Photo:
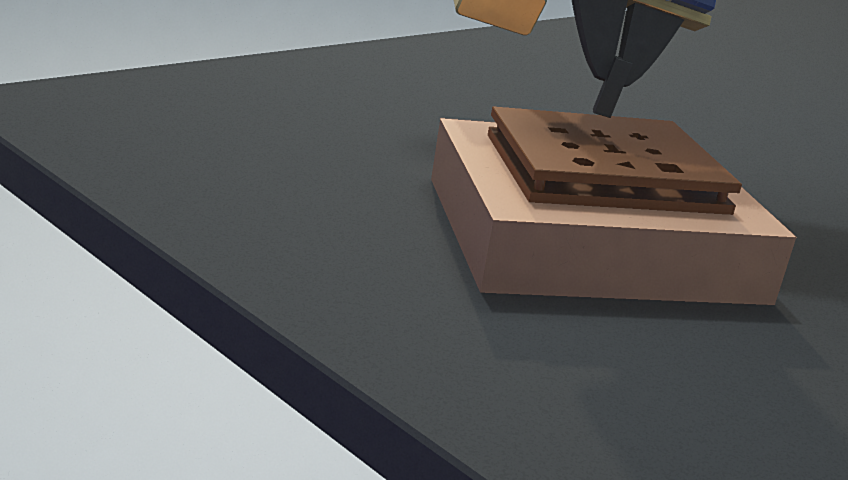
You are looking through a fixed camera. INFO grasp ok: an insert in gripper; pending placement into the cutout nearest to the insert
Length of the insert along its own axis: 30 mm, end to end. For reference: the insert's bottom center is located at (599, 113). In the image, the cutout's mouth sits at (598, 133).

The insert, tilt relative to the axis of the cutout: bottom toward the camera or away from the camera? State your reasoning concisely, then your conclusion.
If it were straight, the insert would be seen about 73° from end-on
It's seen about 82° from end-on
Its top leans 82 - 73 = 9° away from the camera, so its bottom points toward the camera
Answer: Toward

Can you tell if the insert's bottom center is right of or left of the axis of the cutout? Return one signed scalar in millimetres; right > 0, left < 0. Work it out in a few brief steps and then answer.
Bottom at (599, 113), cutout at (598, 133)
Gap along the axis ≈ 9.4 mm
Pushed straight in, it lands at (595, 130)
Its miss has a component of 3.9 px left
Scale that way ≈ 1.92 px/mm
Offset = 3.9 / 1.92 = 2.0 mm
Answer: -2.0

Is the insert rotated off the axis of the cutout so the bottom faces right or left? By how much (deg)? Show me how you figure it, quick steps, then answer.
Bottom at (599, 113)
30 mm back along its center line: (620, 59)
If it were straight, that would be at (611, 57)
The difference has a component of 9.8 px right
At about 1.96 px/mm, that's 9.8 / 1.96 = 5.0 mm
Its top leans asin(5.0 / 30) = 10° that way, so its bottom points left
Answer: Left, 10°
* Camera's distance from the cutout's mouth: 55.9 cm
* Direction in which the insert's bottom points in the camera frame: [-0.32, 0.89, 0.31]
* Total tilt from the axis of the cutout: 12°
